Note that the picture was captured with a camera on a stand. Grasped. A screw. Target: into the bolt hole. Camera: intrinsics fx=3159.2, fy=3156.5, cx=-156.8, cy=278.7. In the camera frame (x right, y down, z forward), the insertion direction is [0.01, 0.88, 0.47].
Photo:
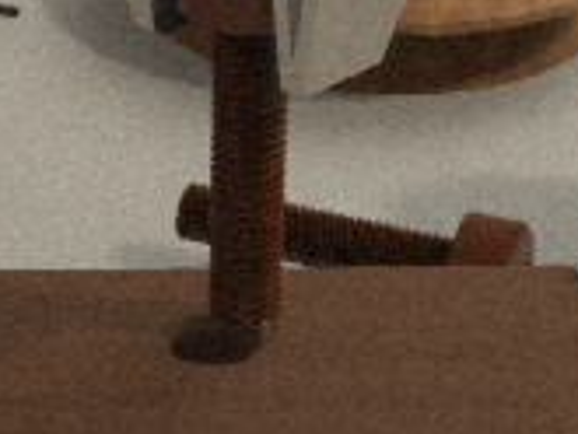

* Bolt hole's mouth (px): (210, 339)
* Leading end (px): (244, 313)
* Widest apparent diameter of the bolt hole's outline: 81 px
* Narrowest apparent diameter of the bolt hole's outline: 39 px
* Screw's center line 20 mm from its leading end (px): (247, 185)
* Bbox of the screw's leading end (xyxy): [208, 295, 280, 332]
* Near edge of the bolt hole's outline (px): (209, 359)
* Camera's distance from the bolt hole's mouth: 42.7 cm
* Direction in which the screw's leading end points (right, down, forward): [0.04, 0.86, 0.51]
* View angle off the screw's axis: 58°
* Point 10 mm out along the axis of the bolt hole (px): (213, 273)
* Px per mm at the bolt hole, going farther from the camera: 3.6
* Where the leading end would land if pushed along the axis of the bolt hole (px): (244, 323)

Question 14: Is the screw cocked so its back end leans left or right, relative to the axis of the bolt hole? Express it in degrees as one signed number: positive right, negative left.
-1

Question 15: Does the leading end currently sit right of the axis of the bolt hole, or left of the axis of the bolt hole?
Right

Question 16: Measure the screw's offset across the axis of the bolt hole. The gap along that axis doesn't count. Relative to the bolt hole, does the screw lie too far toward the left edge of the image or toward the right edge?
It lies too far toward the right edge.

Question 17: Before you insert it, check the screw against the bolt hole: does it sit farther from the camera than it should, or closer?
Farther

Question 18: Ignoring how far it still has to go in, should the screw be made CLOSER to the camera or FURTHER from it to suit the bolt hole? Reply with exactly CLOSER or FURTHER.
CLOSER
